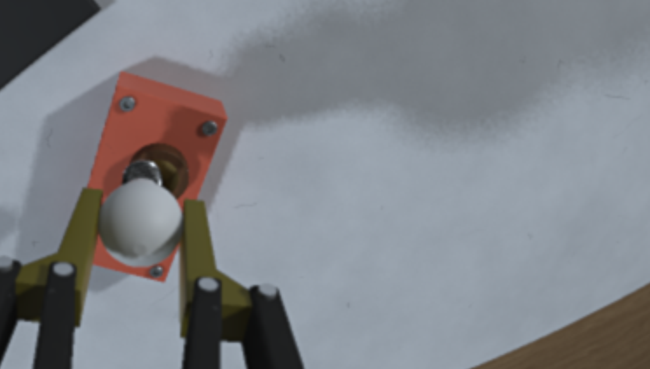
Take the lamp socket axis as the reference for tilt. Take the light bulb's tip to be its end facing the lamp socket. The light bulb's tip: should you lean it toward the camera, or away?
away

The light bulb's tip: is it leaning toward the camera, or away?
toward

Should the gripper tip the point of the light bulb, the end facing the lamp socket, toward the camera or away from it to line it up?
Away from it

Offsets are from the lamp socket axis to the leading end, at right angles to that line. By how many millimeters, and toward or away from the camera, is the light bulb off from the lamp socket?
6.4 mm toward the camera.

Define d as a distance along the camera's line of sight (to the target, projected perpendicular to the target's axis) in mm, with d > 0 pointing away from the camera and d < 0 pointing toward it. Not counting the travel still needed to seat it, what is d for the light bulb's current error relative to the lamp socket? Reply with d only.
-6.4

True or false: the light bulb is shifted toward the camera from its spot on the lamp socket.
True

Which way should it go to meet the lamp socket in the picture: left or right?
Right
